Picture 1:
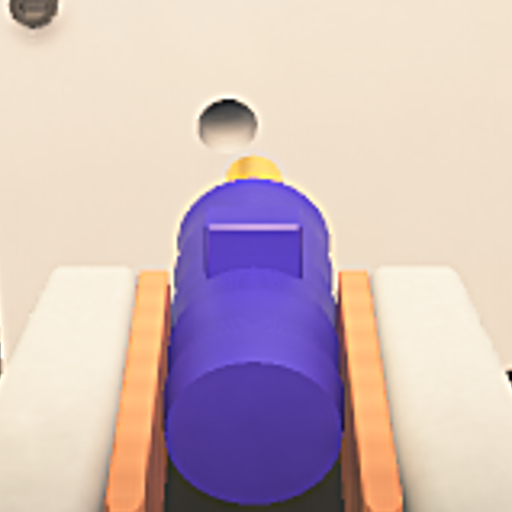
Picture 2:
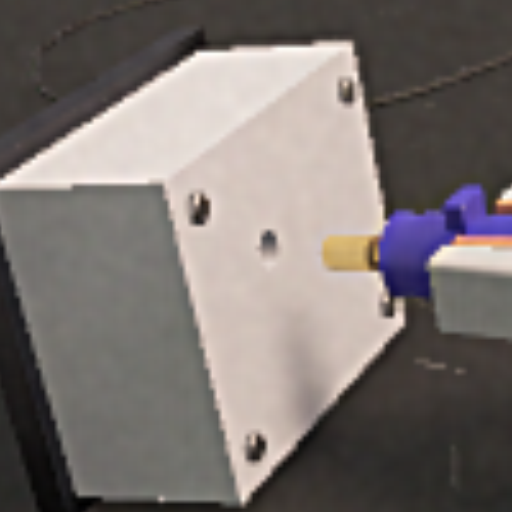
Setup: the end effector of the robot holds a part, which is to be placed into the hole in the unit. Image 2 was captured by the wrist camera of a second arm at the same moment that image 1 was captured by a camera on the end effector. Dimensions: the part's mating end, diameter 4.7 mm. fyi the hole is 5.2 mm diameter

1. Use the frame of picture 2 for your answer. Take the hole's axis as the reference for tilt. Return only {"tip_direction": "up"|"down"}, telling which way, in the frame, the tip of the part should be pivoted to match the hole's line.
{"tip_direction": "down"}

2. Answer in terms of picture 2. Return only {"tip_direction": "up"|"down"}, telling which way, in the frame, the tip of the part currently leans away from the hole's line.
{"tip_direction": "up"}

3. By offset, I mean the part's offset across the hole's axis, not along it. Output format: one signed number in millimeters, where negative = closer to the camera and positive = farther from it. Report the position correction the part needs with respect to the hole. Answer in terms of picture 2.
-1.9

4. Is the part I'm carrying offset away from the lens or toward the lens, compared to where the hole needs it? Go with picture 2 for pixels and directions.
It's offset away from the lens.

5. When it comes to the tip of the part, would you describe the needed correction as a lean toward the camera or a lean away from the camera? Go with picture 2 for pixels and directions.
Toward

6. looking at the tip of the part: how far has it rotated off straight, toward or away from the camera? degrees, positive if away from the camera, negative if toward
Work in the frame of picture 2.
+5°
